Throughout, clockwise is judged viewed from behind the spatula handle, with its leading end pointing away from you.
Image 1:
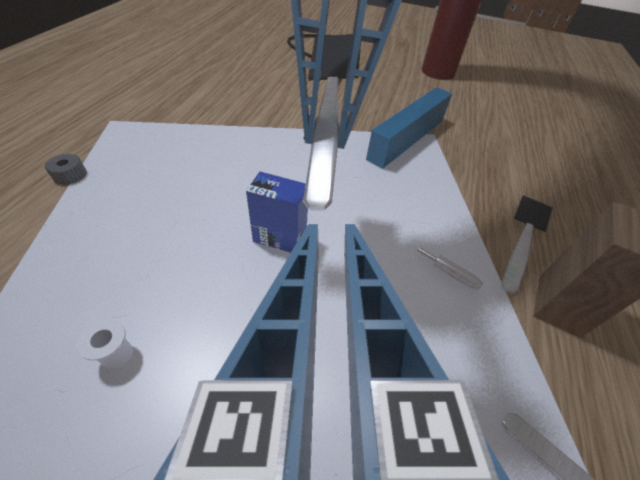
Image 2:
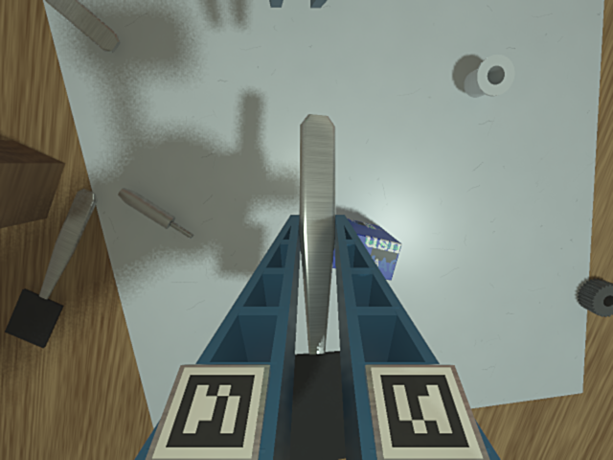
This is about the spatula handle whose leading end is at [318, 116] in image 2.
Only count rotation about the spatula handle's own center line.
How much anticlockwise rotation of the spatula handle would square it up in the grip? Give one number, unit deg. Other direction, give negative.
14
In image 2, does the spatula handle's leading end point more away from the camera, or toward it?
away
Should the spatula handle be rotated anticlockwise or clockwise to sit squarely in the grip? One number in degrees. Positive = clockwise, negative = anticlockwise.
-14
